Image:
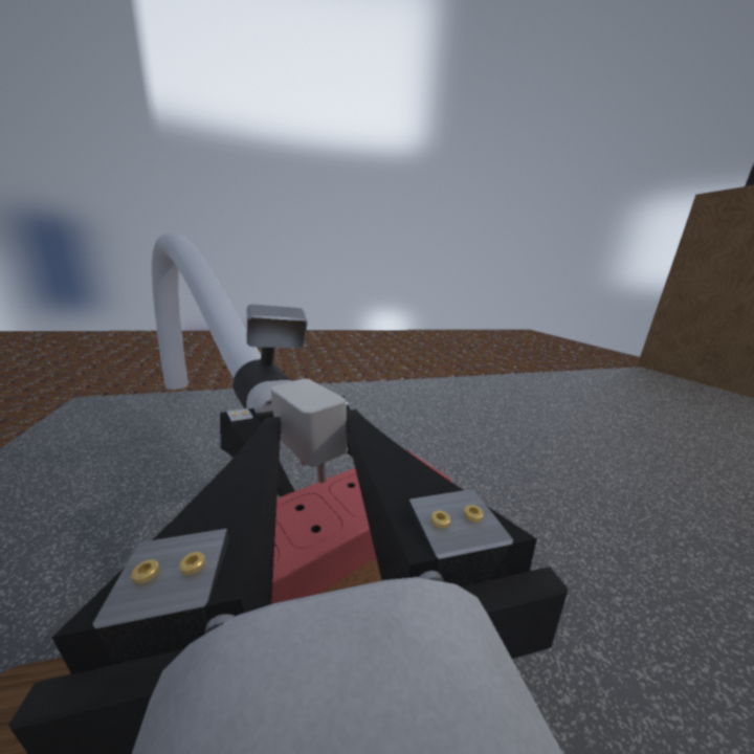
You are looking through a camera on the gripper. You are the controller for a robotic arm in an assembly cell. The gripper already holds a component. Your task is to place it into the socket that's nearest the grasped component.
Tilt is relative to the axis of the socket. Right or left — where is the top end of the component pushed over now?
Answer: It is pushed over to the left.

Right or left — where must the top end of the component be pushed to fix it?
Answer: It must be pushed to the right.

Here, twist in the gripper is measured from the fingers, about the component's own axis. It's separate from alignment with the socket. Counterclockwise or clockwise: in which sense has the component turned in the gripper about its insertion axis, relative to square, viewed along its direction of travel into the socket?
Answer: Counterclockwise

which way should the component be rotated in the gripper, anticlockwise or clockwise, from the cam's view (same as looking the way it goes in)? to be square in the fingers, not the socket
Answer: clockwise

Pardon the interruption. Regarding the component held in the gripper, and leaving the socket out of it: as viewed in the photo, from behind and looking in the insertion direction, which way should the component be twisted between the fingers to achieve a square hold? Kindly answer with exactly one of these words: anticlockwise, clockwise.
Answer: clockwise

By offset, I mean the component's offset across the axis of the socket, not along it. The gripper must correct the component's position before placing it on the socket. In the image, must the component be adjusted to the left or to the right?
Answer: To the left
